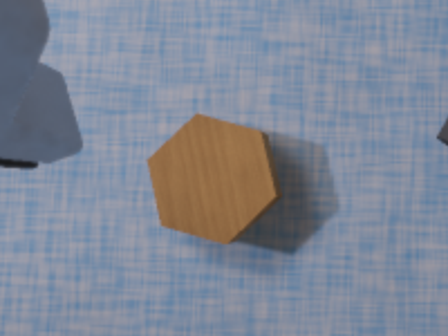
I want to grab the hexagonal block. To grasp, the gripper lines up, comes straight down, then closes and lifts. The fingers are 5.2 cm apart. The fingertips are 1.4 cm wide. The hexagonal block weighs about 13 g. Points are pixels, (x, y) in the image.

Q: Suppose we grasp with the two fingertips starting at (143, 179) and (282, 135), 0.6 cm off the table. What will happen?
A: It's held firmly, and lifts cleanly.
